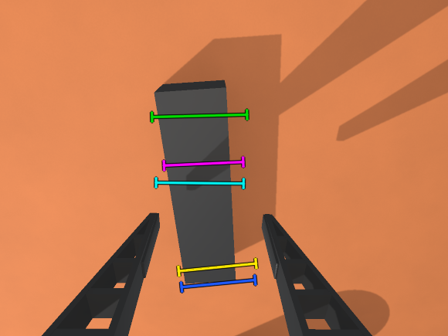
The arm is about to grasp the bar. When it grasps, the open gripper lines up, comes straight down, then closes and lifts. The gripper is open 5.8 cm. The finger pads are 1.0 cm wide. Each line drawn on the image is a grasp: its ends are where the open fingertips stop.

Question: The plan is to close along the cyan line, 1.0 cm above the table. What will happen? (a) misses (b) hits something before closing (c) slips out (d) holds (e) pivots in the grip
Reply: d
